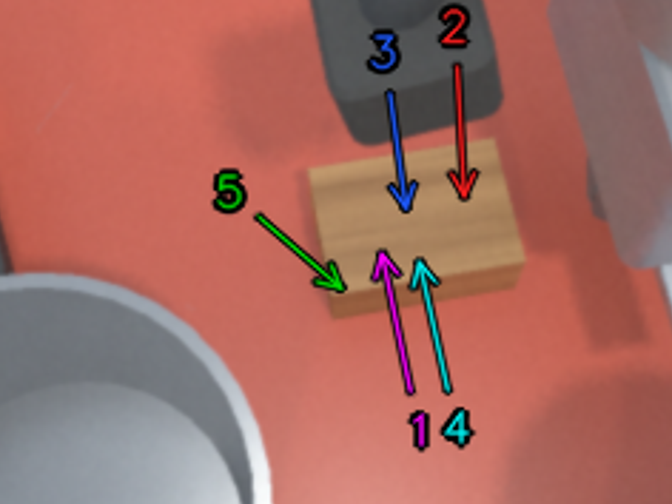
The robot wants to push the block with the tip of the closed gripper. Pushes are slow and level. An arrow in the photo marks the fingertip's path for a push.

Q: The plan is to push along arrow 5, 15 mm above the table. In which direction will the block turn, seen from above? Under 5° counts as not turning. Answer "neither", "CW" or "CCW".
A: CCW
